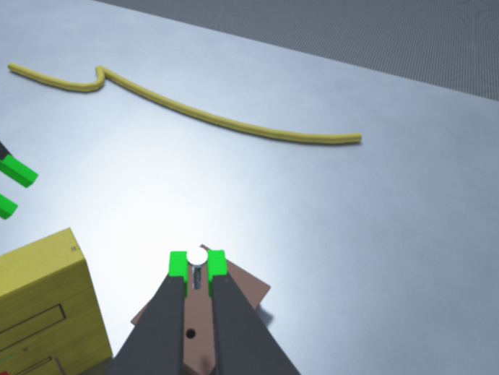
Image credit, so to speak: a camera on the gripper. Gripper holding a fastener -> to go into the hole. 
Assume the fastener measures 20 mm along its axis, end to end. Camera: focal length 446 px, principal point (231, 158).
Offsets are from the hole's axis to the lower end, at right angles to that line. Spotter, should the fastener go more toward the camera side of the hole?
Yes
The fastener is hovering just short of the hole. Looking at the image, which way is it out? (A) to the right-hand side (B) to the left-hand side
A
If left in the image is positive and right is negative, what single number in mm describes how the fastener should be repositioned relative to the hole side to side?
+2.5 mm
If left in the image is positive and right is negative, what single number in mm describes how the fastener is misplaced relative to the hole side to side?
-2.5 mm
